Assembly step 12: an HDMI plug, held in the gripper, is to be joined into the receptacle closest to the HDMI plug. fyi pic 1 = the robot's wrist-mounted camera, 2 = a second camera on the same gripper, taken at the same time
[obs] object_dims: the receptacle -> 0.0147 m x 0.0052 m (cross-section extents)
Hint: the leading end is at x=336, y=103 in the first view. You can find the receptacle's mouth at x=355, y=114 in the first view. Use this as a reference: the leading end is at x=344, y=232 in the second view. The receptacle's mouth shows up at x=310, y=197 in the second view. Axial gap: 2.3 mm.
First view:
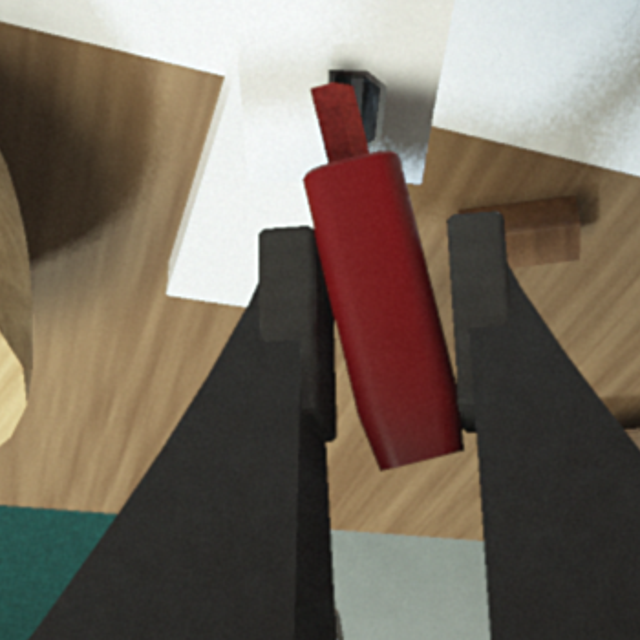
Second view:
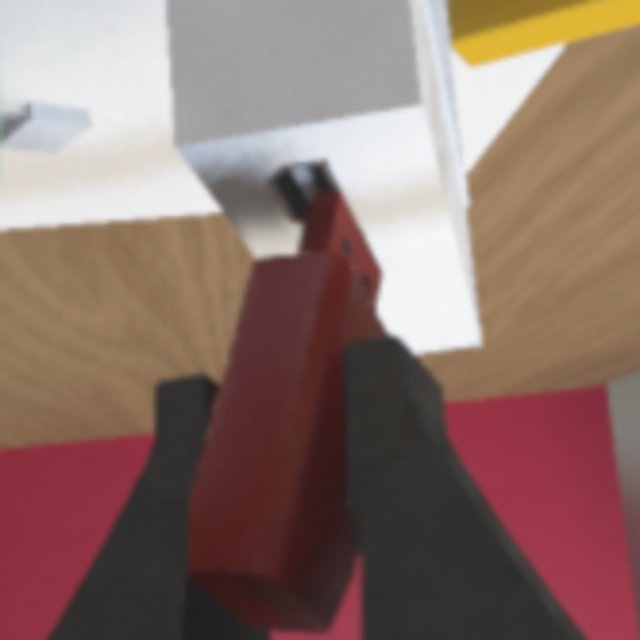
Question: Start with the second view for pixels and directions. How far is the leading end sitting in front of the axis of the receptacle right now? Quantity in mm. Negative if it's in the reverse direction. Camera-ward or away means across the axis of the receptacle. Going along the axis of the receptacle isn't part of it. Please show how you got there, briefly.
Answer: The second view: leading end at x=344, y=232, receptacle at x=310, y=197
The first view: leading end at x=336, y=103, receptacle at x=355, y=114
Let g be the gap along the axis, d the offset away from the second view's camera, and s the offset to the right in the second view
s ≈ 3.2 mm
In the second view it looks 3.9 mm out along the axis: 0.91 g + 0.41 d - 0.01 s = 3.9
In the first view it looks -1.2 mm out along the axis: 0.81 g - 0.57 d - 0.13 s = -1.2
Solving: g = 2.3 mm, d = 4.6 mm
Answer: -4.6

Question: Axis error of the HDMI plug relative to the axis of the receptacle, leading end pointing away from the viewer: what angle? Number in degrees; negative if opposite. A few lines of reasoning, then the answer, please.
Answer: If it were straight, the HDMI plug would be seen about 68° from end-on
It's seen about 55° from end-on
Its back end leans 68 - 55 = 13° toward the viewer, so its leading end points away from the viewer
Answer: +13

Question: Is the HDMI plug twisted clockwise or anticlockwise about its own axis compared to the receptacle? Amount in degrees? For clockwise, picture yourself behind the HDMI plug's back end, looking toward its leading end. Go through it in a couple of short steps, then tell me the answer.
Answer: Across its leading end, its midline runs from x=324, y=234 to x=364, y=231
Matched to the receptacle, that would run from x=323, y=231 to x=365, y=233
So it's rolled about 10° anticlockwise
Answer: 10° anticlockwise

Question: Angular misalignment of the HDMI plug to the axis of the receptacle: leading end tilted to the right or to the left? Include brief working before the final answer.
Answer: Leading end at x=344, y=232
30 mm back along its center line: x=286, y=496
If it were straight, that would be at x=370, y=518
The difference has a component of 80.6 px to the left
At about 10.45 px/mm, that's 80.6 / 10.45 = 7.7 mm
Its back end leans asin(7.7 / 30) = 15° that way, so its leading end points to the right
Answer: Right

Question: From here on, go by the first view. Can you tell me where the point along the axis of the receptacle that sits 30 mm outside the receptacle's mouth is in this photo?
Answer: x=363, y=349

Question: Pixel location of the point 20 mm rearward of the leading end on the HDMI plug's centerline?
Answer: x=378, y=275

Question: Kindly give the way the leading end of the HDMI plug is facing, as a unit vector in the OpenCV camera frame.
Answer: [-0.24, -0.96, 0.13]

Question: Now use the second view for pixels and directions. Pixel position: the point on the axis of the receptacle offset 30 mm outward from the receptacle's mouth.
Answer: x=335, y=491

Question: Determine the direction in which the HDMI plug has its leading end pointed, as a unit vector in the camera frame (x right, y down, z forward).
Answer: [0.18, -0.89, 0.41]

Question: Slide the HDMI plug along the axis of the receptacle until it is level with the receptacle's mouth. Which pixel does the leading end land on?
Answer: x=342, y=212

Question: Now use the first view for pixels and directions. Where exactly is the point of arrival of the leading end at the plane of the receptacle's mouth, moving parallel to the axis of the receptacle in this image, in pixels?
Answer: x=336, y=87
